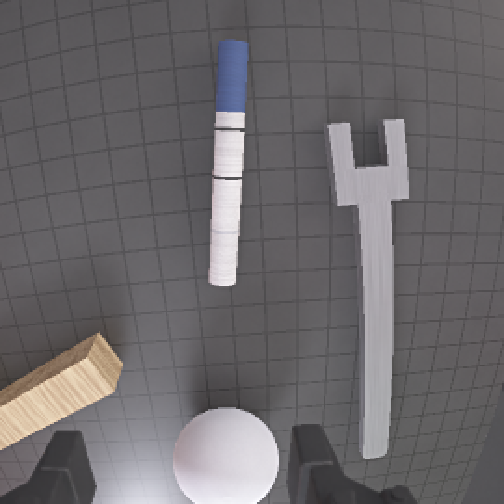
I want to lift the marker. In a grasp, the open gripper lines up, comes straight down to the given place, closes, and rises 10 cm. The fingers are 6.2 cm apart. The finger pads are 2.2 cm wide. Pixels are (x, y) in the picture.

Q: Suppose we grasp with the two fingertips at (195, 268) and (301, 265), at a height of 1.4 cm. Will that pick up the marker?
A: No
